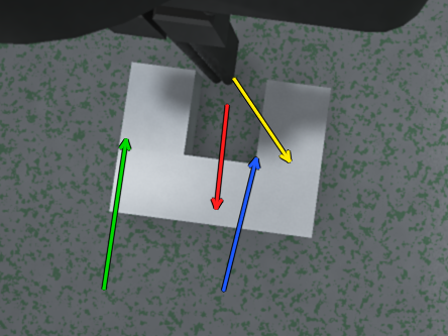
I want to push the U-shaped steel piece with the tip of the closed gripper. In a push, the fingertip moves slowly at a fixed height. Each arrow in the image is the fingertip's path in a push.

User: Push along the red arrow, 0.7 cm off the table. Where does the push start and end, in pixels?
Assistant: From (227, 105) to (216, 207)

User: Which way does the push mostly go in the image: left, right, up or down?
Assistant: down

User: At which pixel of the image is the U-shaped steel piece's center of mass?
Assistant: (222, 158)

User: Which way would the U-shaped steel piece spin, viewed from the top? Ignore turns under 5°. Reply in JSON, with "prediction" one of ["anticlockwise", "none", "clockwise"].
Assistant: {"prediction": "none"}
